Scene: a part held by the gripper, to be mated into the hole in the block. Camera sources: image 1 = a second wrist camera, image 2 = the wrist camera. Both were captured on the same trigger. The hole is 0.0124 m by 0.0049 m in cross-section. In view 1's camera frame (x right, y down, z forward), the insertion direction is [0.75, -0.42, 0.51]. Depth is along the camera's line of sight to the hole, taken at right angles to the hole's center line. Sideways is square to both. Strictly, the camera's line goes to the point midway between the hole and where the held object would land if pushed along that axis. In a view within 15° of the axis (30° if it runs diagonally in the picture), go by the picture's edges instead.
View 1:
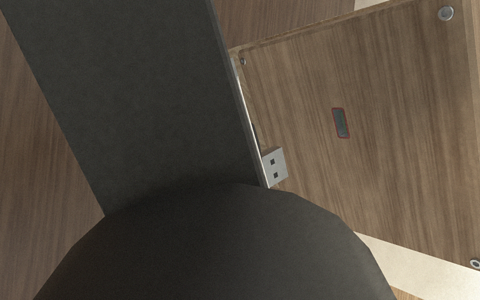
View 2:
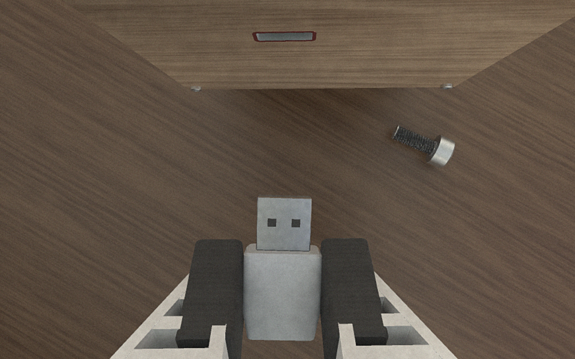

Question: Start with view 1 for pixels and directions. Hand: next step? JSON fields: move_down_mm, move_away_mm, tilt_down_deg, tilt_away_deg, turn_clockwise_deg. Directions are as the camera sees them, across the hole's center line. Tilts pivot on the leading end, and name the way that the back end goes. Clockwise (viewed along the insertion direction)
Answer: {"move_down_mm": 0.1, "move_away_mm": -0.1, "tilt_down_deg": 3, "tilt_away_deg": -1, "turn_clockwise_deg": -4}
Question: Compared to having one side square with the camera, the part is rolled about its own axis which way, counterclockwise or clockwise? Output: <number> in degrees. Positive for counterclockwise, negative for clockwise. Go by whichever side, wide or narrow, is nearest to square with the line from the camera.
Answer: -29
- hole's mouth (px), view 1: [340, 123]
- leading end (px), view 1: [281, 160]
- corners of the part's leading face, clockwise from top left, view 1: [274, 145], [282, 146], [289, 176], [281, 174]
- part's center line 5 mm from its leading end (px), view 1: [271, 166]
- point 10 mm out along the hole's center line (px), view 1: [325, 132]
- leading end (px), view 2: [284, 196]
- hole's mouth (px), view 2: [284, 36]
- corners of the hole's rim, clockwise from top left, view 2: [255, 33], [312, 32], [312, 39], [258, 40]
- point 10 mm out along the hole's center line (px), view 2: [284, 81]
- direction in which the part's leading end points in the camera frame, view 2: [0.03, -1.00, -0.05]
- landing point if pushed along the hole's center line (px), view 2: [284, 36]
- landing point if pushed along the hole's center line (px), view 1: [340, 123]
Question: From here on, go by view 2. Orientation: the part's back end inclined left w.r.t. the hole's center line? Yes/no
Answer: yes
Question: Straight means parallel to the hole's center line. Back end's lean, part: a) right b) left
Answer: b
